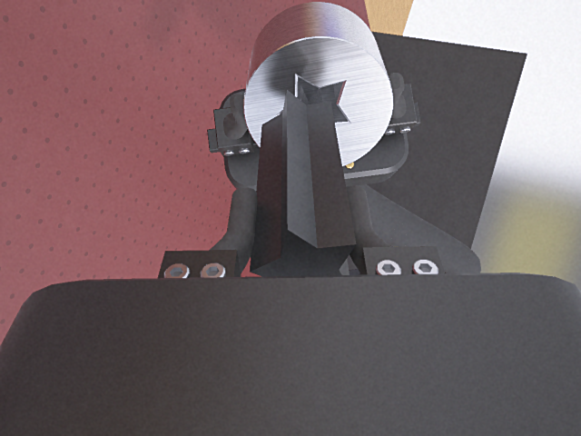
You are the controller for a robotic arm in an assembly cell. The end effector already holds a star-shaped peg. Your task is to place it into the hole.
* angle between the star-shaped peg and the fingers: 3 degrees
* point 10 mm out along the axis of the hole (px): [316, 121]
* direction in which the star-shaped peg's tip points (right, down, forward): [-0.01, -0.64, 0.77]

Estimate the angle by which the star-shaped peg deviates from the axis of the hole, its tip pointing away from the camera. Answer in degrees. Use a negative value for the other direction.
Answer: 3

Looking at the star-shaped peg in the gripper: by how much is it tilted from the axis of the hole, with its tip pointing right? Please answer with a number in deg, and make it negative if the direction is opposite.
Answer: -1

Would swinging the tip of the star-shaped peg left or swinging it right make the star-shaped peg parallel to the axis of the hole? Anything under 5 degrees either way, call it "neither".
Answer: neither

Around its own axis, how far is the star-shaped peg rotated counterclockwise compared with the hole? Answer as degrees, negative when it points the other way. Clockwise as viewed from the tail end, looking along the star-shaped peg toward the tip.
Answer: -10

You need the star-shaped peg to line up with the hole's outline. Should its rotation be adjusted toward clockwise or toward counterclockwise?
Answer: It should be adjusted toward counterclockwise.
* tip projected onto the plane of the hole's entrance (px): [299, 105]
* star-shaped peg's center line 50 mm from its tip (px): [303, 201]
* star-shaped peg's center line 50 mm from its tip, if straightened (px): [301, 208]
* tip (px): [299, 123]
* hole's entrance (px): [315, 108]

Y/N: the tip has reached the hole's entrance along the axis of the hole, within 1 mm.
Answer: no

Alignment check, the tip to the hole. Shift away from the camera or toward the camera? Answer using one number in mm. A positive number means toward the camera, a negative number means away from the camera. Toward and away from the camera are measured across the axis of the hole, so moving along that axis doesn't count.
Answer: -2.1

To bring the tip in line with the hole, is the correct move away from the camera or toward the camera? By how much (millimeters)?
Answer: away, 2.1 mm
